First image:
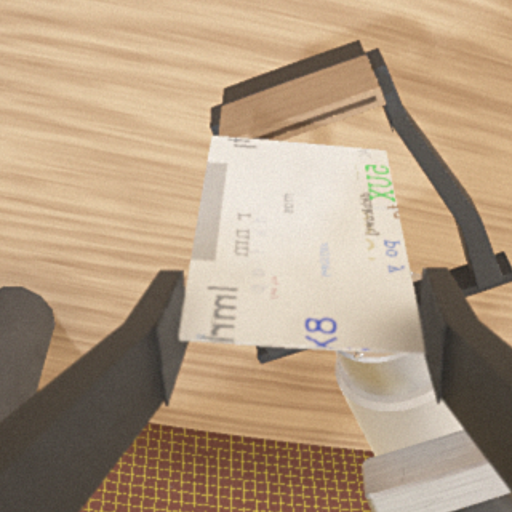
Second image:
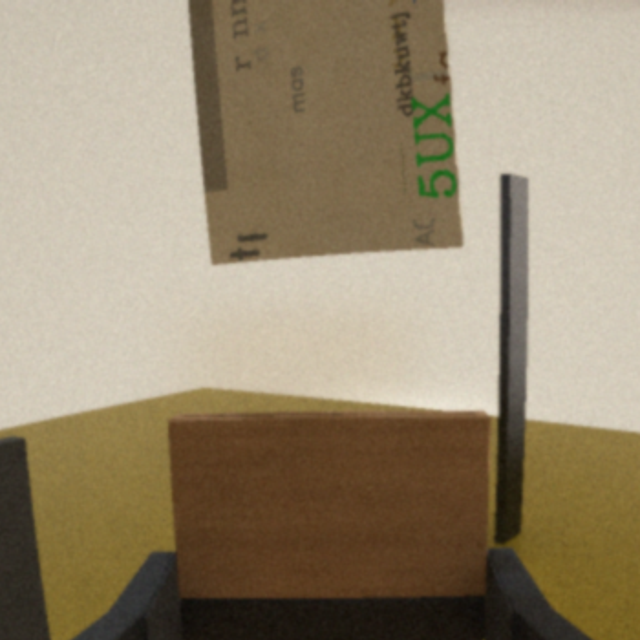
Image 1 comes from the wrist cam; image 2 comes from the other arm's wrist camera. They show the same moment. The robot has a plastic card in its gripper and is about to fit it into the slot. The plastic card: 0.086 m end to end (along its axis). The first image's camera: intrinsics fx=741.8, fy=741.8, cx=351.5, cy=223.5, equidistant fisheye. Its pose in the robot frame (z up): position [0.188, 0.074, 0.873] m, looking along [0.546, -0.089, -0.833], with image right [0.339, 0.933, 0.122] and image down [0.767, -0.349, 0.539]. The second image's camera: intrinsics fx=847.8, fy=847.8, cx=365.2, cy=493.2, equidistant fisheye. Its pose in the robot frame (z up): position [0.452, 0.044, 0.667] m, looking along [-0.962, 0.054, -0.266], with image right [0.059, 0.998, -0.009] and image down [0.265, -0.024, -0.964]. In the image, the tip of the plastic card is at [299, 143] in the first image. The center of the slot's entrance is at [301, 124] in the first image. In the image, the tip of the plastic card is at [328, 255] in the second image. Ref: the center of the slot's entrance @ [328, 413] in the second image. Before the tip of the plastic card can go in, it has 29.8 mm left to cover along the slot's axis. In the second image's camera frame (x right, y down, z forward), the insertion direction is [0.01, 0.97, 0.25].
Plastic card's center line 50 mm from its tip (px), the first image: [301, 244]
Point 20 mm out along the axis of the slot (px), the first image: [304, 149]
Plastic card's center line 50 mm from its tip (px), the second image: [307, 3]
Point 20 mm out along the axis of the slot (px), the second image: [327, 306]
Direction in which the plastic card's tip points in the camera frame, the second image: [0.08, 0.95, 0.31]
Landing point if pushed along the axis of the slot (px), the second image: [330, 408]
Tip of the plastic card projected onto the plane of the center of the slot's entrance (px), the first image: [294, 106]
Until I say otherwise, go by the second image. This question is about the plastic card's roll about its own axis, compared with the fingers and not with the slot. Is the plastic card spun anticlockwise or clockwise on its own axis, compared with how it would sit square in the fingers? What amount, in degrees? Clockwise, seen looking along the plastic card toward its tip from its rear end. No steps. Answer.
Clockwise, 7 deg
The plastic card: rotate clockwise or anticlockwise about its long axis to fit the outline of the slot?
Anticlockwise
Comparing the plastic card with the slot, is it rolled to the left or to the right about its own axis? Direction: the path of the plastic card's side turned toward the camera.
Left
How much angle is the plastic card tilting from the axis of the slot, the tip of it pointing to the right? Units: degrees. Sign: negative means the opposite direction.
+4
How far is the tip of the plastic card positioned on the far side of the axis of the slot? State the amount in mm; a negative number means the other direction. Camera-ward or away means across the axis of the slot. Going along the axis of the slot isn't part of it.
+7
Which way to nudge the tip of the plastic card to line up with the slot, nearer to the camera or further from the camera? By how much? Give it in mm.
Nearer, 7 mm
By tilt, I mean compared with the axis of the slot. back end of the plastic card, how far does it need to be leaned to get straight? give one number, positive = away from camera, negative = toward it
+4°
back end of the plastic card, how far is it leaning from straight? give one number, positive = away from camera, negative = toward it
-4°
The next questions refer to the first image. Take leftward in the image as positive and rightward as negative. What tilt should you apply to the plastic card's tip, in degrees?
3°
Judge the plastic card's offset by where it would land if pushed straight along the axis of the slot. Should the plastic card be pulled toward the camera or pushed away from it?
pushed
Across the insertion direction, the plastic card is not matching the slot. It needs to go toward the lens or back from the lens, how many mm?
Back from the lens, 7 mm.
